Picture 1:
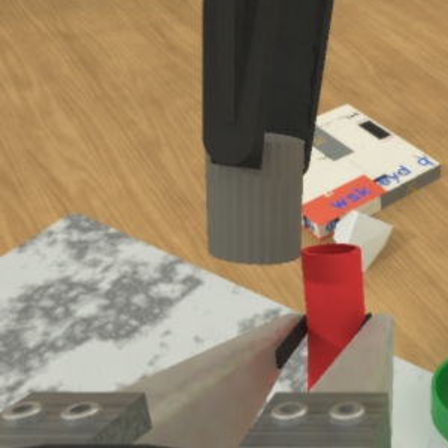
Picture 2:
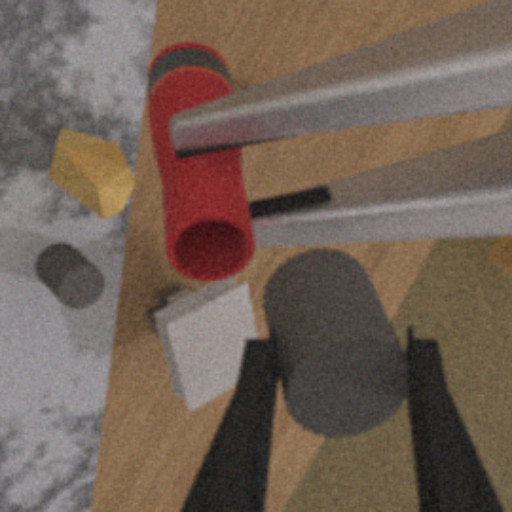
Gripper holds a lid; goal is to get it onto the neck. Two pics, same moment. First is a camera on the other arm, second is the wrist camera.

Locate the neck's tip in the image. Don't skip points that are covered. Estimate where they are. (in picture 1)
[330, 249]
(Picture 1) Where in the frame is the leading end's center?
[255, 252]
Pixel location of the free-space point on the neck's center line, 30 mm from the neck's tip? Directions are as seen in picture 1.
[321, 134]
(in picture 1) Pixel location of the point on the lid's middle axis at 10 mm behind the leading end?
[255, 211]
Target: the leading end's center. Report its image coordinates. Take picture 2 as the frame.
[317, 295]
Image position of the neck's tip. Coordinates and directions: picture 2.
[211, 249]
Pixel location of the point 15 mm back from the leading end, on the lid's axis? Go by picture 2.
[333, 342]
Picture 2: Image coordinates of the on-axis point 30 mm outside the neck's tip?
[226, 369]
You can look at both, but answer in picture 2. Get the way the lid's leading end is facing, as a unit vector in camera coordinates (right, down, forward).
[-0.23, -0.48, 0.85]
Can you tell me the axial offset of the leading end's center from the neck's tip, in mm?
3.1
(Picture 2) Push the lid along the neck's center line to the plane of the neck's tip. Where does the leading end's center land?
[314, 285]
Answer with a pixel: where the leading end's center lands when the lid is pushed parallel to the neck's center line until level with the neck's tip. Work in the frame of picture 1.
[257, 264]
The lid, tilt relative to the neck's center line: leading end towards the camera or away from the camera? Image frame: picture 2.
Away
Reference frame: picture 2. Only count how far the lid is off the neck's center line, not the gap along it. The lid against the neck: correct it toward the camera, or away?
toward the camera
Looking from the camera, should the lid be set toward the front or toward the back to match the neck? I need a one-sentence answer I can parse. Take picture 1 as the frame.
It should be set toward the back.
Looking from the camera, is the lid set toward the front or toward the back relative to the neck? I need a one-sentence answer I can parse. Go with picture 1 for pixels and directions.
It is set toward the front.
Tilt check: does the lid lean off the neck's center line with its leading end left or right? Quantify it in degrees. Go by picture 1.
6.8° left
